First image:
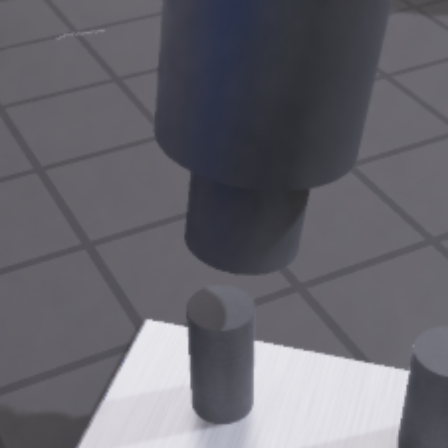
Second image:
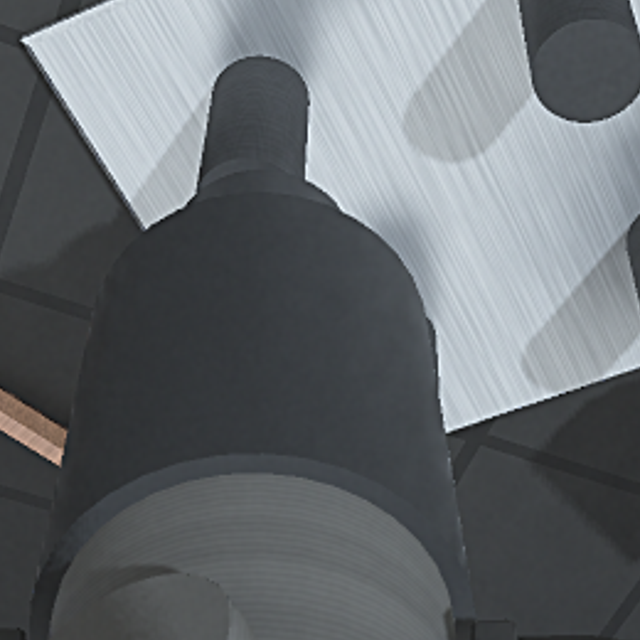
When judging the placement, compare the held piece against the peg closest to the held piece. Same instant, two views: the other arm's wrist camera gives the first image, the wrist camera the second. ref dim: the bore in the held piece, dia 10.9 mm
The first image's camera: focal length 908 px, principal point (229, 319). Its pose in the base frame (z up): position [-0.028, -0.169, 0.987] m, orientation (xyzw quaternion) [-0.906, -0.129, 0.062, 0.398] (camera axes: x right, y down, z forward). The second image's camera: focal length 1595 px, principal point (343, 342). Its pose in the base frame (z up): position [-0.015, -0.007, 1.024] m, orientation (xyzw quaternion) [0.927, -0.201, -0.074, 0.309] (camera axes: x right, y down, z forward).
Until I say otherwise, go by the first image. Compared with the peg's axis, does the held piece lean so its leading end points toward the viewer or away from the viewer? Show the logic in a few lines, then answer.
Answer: If it were straight, the held piece would be seen about 52° from end-on
It's seen about 56° from end-on
Its tail end leans 56 - 52 = 4° away from the viewer, so its leading end points toward the viewer
Final answer: toward
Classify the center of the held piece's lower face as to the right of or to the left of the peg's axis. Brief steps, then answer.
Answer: Leading end at (241, 242), peg at (220, 307)
Gap along the axis ≈ 11.5 mm
Pushed straight on, it lands at (241, 304)
Its miss has a component of 20.9 px to the right
Scale that way ≈ 6.83 px/mm
Offset = 20.9 / 6.83 = 3.1 mm
Final answer: right
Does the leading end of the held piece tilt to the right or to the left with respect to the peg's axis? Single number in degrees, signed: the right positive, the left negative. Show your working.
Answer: Leading end at (241, 242)
30 mm back along its center line: (271, 31)
If it were straight, that would be at (241, 36)
The difference has a component of 31.0 px to the right
At about 8.58 px/mm, that's 31.0 / 8.58 = 3.6 mm
Its tail end leans asin(3.6 / 30) = 7° that way, so its leading end points to the left
Final answer: -7
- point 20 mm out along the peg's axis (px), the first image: (218, 193)
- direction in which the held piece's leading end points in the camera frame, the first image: [-0.11, 0.77, 0.62]
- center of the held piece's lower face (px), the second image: (262, 252)
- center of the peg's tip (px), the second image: (248, 205)
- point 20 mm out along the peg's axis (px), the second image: (233, 334)
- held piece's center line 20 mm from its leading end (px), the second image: (259, 372)
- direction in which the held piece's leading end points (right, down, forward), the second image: [-0.04, -0.50, 0.87]
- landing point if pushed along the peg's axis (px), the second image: (268, 182)
